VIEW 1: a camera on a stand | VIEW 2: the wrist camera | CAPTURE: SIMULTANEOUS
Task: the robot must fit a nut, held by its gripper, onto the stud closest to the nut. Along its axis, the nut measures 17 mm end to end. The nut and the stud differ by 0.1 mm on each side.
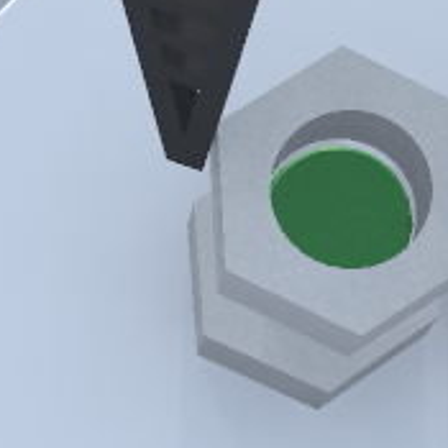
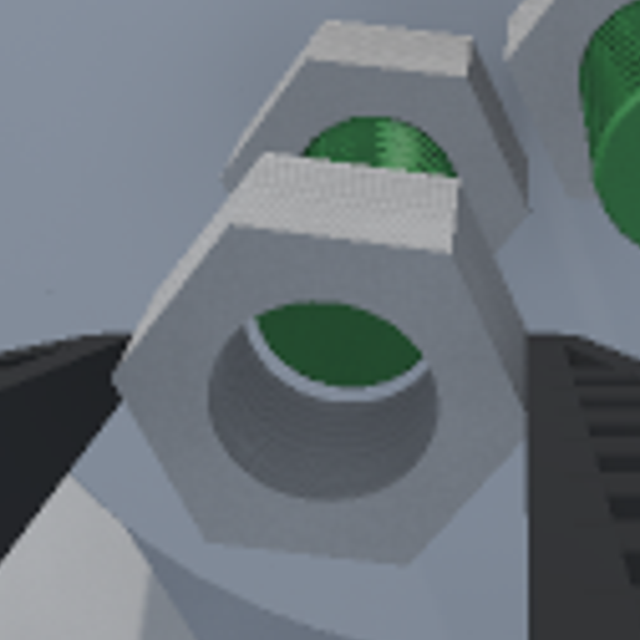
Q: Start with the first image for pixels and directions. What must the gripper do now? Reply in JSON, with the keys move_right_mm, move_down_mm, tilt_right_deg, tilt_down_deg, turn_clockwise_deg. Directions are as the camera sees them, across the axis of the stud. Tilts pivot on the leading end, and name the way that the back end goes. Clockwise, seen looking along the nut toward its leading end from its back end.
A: {"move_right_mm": 0.0, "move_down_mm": 0.0, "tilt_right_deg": 0, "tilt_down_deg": 0, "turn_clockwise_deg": 0}
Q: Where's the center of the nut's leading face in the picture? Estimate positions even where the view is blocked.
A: [338, 215]
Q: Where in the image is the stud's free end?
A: [337, 217]
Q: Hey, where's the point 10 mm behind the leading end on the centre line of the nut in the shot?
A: [346, 200]
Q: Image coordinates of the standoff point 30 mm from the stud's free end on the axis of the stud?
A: [361, 170]
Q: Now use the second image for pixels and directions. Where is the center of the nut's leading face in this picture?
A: [345, 313]
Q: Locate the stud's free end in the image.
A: [347, 307]
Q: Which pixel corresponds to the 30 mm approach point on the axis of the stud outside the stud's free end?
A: [304, 480]
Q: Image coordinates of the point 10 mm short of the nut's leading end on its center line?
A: [333, 364]
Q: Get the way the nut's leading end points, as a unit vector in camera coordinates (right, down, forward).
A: [0.00, -0.37, 0.93]
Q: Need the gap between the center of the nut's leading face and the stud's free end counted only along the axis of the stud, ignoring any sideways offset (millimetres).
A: 1.4
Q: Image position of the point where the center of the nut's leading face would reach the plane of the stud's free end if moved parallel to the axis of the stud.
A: [347, 307]
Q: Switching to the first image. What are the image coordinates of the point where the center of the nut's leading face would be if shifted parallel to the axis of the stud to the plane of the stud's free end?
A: [337, 217]
